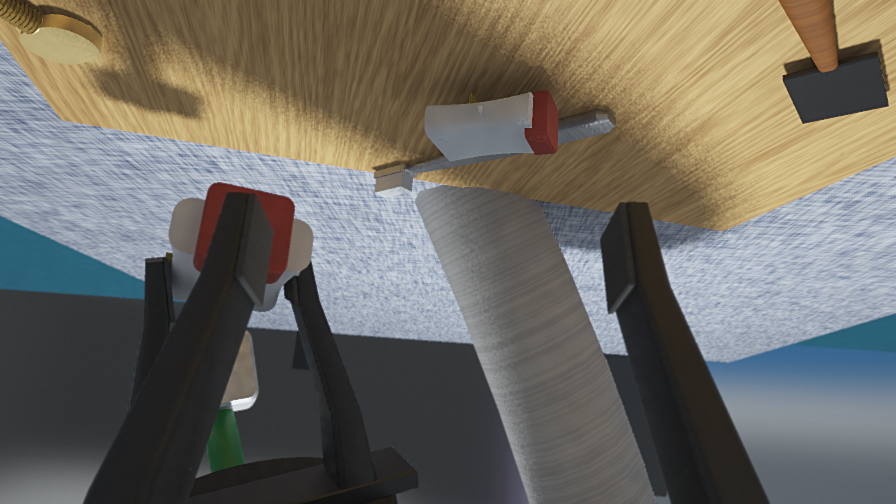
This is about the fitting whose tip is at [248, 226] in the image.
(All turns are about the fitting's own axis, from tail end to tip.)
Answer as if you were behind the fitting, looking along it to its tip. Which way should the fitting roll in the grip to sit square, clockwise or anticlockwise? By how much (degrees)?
17° clockwise
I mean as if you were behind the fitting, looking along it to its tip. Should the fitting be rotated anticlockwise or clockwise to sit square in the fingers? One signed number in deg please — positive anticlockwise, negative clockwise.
-17
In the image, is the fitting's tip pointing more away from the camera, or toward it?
Toward
